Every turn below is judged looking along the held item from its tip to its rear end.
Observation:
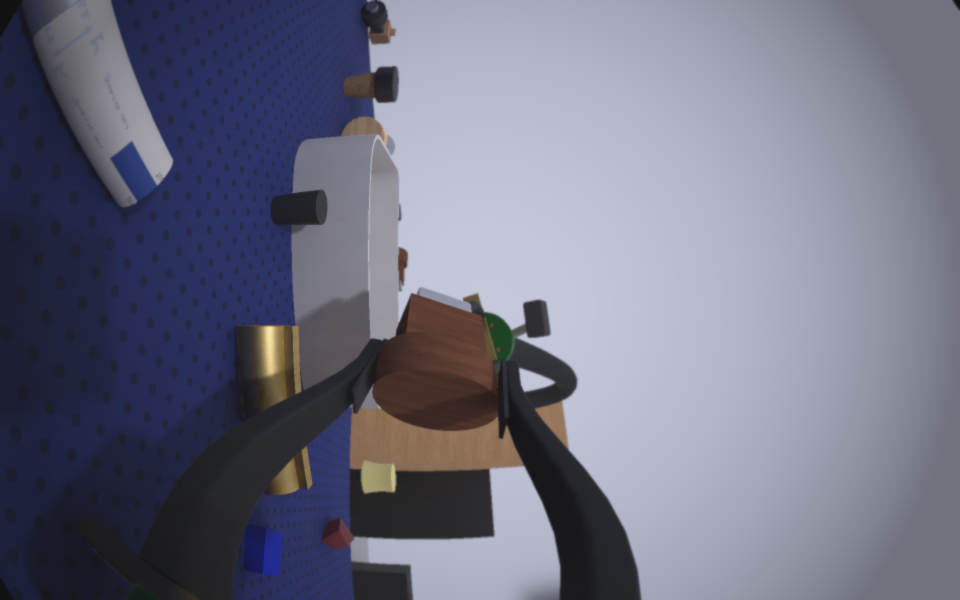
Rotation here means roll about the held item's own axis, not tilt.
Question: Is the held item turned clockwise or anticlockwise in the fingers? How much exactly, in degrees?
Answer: anticlockwise, 18°
